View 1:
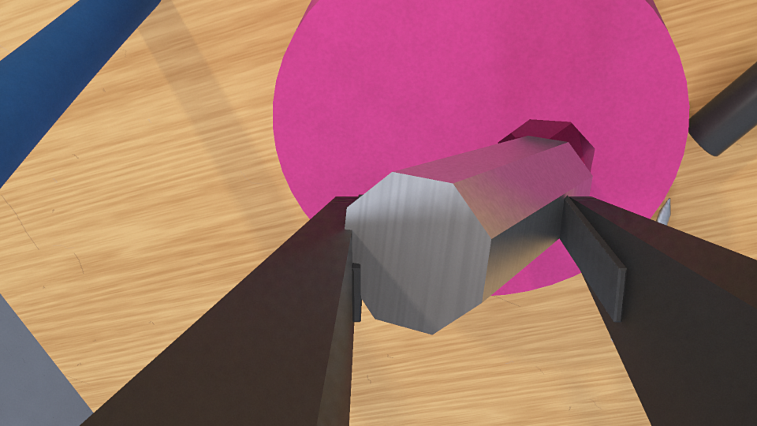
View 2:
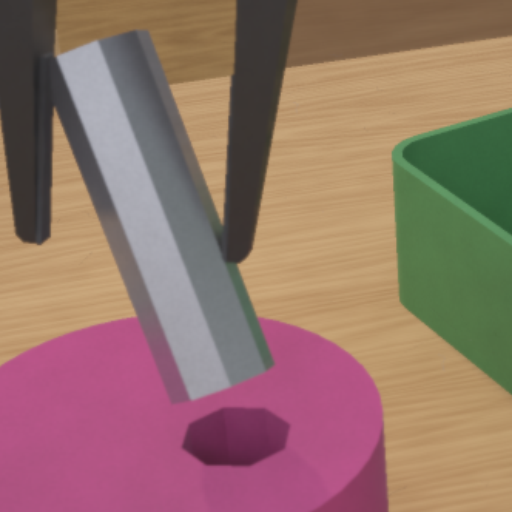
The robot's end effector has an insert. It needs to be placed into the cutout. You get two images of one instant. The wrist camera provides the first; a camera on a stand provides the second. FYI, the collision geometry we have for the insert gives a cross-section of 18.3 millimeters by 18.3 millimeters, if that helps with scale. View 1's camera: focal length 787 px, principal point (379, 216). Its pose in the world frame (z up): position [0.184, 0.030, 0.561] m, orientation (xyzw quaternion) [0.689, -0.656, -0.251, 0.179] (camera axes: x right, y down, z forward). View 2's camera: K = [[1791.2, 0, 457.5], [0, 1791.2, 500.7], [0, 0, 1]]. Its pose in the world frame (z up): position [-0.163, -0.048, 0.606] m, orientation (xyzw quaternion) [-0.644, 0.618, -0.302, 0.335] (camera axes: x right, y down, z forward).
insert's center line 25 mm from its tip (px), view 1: (501, 207)
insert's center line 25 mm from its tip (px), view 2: (172, 251)
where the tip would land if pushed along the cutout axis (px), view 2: (229, 433)

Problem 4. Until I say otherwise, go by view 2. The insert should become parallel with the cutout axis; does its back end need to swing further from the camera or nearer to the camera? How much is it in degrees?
27 degrees nearer

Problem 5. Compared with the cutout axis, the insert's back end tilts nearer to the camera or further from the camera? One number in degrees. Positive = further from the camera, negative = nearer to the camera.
27
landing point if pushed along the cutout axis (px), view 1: (537, 158)
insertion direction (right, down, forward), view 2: [0.02, 0.80, 0.59]
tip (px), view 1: (540, 187)
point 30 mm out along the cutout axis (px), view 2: (219, 291)
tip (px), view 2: (223, 384)

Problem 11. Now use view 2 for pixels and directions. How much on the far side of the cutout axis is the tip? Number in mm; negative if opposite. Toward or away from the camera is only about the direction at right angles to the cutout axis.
1.1

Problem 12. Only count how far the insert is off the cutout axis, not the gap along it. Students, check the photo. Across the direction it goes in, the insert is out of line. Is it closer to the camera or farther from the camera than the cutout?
Farther
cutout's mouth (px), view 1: (543, 162)

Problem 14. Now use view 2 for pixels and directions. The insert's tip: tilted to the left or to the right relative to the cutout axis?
right

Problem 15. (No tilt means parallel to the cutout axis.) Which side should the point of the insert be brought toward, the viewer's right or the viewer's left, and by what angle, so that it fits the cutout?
The viewer's left, 14°
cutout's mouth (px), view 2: (236, 436)
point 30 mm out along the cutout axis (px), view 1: (554, 255)

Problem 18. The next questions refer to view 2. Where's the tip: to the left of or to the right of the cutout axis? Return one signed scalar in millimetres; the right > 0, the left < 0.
-1.1

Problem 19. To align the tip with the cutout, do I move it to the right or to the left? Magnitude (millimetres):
1.1 mm right
